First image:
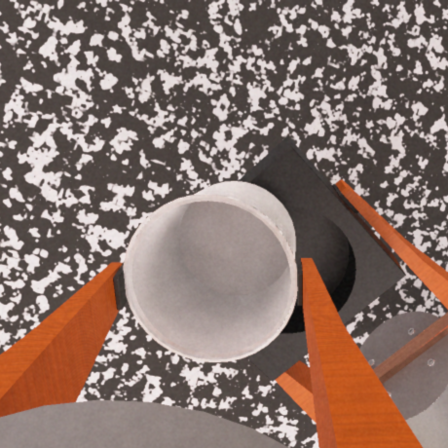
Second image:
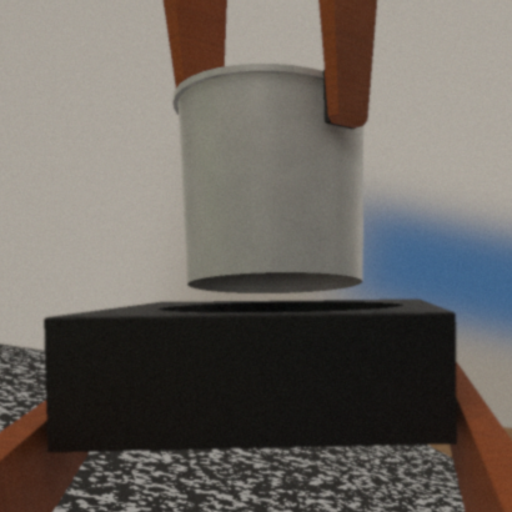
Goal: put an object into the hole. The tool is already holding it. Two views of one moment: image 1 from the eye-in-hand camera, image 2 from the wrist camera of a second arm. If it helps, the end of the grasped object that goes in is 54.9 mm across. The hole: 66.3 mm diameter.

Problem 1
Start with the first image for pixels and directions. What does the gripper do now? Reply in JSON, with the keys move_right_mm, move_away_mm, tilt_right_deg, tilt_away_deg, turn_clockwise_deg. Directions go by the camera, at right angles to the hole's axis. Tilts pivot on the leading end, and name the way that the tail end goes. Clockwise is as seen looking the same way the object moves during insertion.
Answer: {"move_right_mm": 24.7, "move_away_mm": 18.2, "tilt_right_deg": 6, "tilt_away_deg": 5, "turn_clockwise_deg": 0}
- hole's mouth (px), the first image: (288, 272)
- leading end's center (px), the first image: (236, 240)
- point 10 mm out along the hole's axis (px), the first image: (289, 281)
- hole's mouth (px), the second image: (284, 306)
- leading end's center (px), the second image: (276, 284)
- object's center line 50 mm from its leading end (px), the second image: (273, 131)
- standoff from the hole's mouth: 6 mm
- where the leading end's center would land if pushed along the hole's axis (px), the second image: (277, 302)
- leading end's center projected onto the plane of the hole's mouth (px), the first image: (236, 236)

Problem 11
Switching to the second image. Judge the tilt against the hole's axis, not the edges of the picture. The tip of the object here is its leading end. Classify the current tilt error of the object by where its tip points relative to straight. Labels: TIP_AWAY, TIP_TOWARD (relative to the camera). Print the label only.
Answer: TIP_TOWARD

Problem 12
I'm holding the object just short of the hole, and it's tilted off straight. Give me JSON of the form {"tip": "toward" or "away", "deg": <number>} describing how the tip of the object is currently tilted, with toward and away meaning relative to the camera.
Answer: {"tip": "toward", "deg": 8}
